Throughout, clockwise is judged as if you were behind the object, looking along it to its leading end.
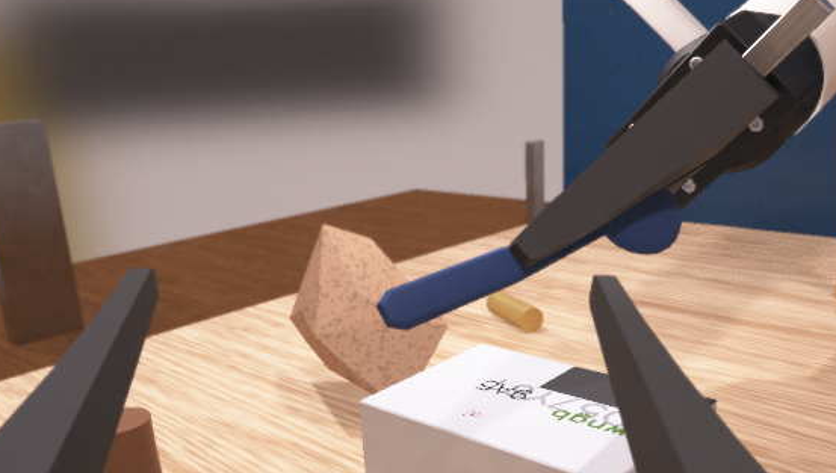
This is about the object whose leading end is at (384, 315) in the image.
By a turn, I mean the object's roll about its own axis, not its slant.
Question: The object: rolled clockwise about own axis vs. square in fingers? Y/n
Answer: no

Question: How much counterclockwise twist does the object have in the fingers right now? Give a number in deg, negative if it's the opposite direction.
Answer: +7
